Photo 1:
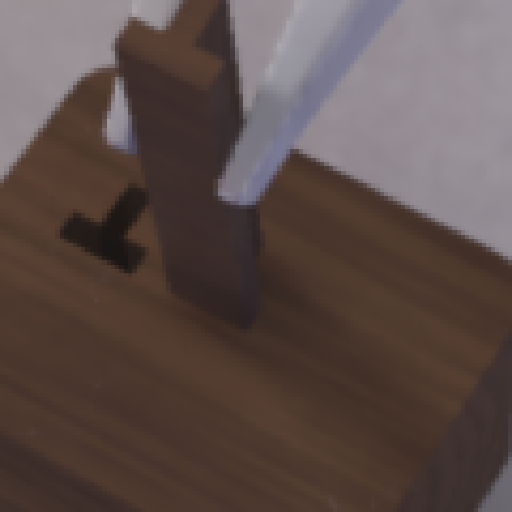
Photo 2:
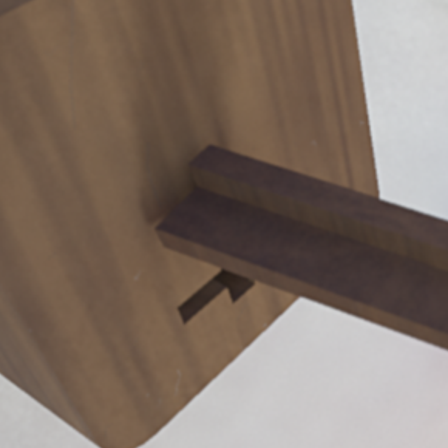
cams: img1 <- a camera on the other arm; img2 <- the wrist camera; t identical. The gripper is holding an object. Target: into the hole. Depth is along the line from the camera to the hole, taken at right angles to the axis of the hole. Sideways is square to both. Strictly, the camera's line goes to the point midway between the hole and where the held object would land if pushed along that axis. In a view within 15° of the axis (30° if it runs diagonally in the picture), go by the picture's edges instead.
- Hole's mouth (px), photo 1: (118, 221)
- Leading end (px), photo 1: (230, 276)
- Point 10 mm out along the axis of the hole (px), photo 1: (111, 178)
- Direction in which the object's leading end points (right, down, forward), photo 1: [0.05, 0.37, 0.93]
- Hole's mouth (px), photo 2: (215, 286)
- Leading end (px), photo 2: (191, 205)
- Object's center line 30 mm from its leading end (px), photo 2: (418, 283)
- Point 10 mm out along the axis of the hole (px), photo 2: (273, 321)
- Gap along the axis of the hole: 1 mm
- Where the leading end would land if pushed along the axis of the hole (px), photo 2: (184, 201)
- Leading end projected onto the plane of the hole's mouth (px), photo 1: (230, 281)

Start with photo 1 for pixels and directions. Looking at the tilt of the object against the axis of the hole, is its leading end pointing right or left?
Right

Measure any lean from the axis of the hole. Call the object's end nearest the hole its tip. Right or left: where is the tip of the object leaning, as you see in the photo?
right

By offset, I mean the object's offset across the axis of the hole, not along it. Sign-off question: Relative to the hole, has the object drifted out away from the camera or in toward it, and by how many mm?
In toward the camera, 10 mm

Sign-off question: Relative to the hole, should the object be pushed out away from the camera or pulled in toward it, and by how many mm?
Out away from the camera, 10 mm

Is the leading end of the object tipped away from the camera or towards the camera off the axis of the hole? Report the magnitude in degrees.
Away, 8 degrees

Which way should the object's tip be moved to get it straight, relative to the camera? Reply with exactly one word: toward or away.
toward

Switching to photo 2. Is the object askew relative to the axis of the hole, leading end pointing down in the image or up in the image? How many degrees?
Down, 8 degrees

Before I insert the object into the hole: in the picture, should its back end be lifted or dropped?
Dropped
